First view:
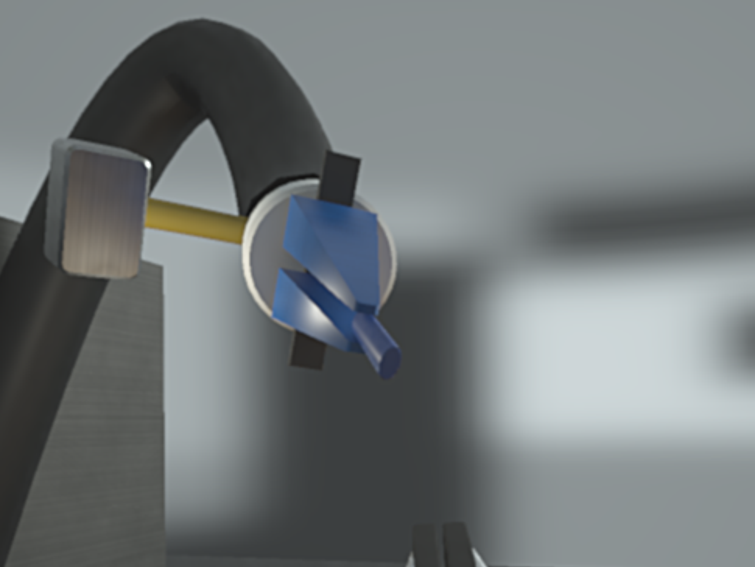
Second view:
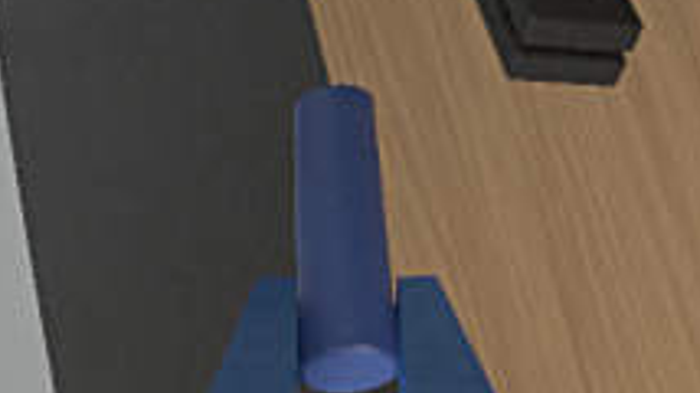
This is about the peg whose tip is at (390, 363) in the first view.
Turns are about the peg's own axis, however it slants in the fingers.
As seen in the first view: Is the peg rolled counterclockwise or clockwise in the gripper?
Clockwise

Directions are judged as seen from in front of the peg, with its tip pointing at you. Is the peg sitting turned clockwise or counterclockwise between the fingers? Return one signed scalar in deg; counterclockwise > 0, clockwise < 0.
-7.1
